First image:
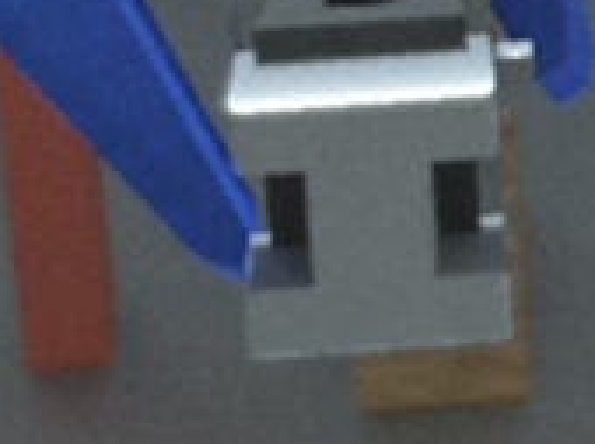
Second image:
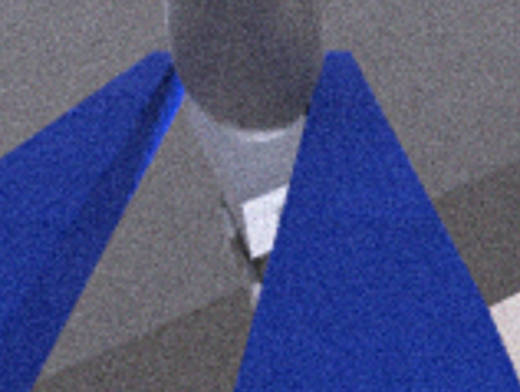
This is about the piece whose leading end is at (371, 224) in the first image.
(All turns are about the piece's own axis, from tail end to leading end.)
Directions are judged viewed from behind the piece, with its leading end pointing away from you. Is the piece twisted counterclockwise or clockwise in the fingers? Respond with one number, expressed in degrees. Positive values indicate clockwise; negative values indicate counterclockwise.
-28.1
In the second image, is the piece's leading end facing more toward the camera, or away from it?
away
